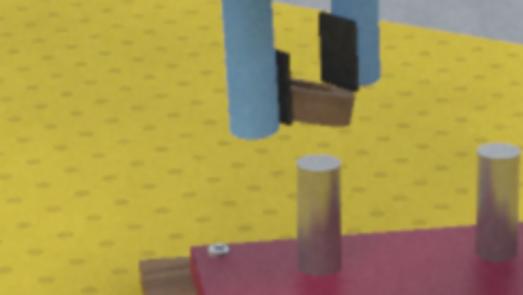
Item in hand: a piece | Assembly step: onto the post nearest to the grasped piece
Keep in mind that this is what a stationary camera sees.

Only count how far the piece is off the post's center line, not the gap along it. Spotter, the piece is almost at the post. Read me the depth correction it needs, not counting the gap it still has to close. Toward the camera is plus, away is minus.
-12 mm

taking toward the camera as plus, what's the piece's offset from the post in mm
+12 mm

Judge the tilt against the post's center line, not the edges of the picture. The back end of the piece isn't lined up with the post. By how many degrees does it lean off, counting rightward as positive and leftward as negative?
+11°

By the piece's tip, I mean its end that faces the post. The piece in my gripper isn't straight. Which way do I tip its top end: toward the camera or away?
Toward the camera.

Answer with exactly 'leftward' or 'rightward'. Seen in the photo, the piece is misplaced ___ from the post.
leftward

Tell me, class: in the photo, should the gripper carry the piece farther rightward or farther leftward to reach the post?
It should carry it farther rightward.
